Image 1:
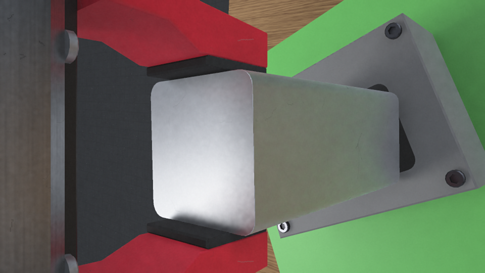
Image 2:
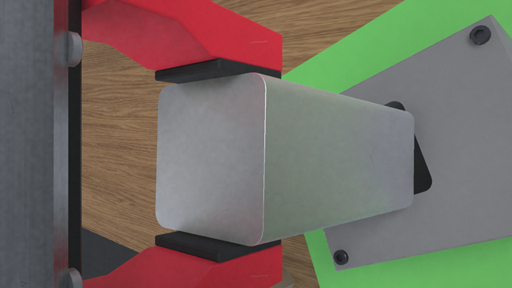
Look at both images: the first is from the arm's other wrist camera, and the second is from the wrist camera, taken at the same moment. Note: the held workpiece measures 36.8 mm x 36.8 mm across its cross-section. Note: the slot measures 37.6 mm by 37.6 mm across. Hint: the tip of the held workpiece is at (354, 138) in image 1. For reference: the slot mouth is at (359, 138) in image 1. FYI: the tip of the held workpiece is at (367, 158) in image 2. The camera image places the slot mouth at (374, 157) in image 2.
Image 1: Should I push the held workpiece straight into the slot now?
No. Twist the held workpiece 21.0° counterclockwise, as seen from its back end. Then slide it straight in.
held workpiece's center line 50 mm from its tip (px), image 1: (286, 144)
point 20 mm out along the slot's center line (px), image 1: (337, 139)
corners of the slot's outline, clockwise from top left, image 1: (310, 115), (384, 80), (418, 166), (336, 192)
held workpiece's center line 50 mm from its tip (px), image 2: (297, 158)
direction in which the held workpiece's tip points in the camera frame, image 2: [0.65, 0.03, 0.76]
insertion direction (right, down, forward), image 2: [0.65, 0.01, 0.76]
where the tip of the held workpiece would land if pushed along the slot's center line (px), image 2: (373, 158)
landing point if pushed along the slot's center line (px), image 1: (360, 138)
